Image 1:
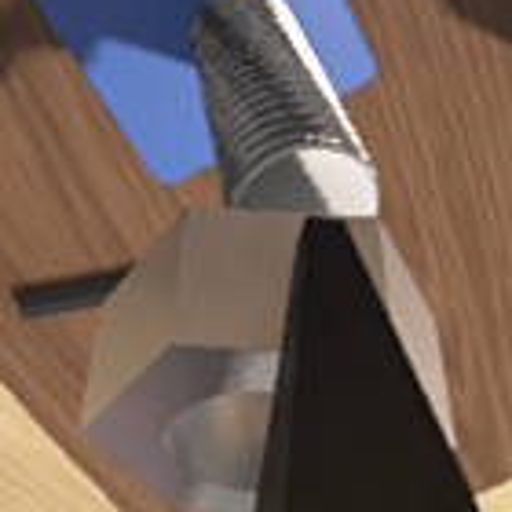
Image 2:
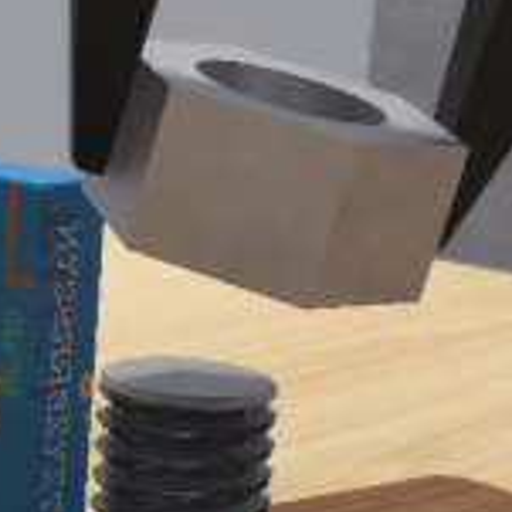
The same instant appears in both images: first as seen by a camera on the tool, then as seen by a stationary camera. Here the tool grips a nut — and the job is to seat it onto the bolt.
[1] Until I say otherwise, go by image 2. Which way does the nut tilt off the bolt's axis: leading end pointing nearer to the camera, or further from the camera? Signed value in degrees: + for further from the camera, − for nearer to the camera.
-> 6
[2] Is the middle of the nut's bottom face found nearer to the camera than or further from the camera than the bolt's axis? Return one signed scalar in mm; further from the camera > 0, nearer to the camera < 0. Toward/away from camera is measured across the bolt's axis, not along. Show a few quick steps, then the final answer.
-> Image 2: leading end at (245, 245), bolt at (189, 375)
Image 1: leading end at (270, 314), bolt at (306, 212)
Let g be the gap along the axis, d the offset away from image 2's camera, and s the offset to the right in image 2
s ≈ 5.9 mm
In image 2 it looks 16.7 mm out along the axis: 0.97 g + 0.23 d = 16.7
In image 1 it looks -9.2 mm across the axis (right is positive): 0.75 d - 0.66 s = -9.2
Solving: g = 18.9 mm, d = -7.1 mm
Final answer: -7.1
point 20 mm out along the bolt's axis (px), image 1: (338, 298)
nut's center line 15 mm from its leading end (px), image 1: (269, 409)
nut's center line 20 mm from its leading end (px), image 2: (290, 94)
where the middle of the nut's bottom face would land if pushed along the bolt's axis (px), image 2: (234, 392)
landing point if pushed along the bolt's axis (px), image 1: (249, 232)
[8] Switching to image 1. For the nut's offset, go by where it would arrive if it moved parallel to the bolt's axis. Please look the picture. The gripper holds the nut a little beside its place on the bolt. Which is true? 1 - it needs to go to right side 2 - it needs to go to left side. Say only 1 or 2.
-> 1
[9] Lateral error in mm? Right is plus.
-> -9.2 mm
